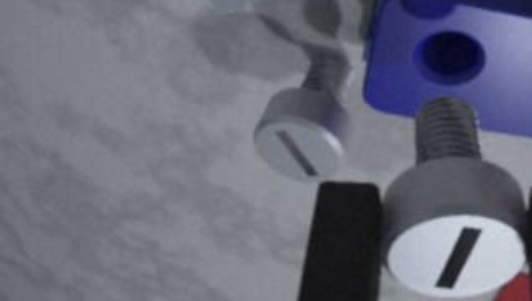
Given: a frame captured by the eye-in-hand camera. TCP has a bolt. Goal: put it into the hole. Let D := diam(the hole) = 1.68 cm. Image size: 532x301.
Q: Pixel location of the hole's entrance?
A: (449, 59)
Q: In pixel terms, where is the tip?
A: (445, 117)
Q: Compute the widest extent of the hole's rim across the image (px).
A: 59
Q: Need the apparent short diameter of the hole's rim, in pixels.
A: 45
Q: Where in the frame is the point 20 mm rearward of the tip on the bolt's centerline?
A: (450, 173)
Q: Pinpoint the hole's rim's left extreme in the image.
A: (420, 58)
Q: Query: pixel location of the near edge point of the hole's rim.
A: (450, 35)
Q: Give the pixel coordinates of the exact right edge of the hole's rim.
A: (479, 59)
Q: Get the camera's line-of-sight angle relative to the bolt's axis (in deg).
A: 40
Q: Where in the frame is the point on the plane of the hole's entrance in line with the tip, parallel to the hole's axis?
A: (446, 54)
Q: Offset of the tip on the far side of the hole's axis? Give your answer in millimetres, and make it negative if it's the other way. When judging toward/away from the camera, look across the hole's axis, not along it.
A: -1.5
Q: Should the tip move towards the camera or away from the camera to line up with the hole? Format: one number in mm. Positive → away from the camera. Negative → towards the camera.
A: 1.5
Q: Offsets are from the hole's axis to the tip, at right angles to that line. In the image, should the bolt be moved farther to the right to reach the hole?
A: Yes
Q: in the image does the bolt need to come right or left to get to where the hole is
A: right
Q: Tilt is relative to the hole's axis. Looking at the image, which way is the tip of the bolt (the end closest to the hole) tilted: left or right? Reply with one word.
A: left
